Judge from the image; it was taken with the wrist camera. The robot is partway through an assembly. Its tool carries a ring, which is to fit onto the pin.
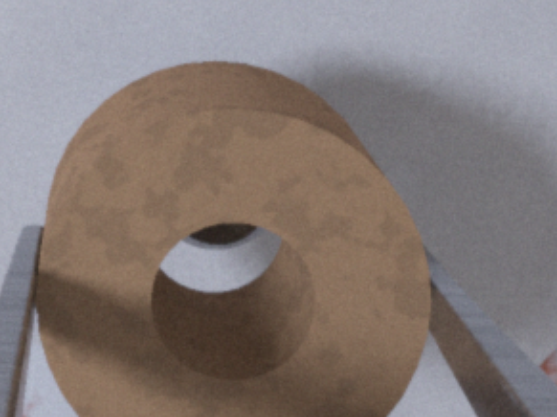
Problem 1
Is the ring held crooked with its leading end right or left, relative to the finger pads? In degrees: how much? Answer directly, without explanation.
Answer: 0°

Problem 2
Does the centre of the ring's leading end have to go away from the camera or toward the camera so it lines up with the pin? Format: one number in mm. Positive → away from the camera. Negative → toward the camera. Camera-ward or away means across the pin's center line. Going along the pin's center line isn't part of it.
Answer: -0.4

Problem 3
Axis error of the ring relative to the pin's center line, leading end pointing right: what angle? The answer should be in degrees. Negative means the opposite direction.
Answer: -2

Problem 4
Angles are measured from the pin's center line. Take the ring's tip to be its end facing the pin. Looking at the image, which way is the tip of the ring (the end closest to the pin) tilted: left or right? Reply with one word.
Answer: left

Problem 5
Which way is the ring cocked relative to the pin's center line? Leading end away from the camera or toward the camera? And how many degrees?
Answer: 7° away
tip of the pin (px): (218, 201)
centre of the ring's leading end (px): (213, 224)
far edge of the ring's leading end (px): (245, 382)
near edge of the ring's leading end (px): (181, 63)
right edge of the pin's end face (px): (267, 192)
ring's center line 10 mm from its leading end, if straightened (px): (223, 277)
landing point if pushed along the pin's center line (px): (210, 205)
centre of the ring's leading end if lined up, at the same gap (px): (222, 219)
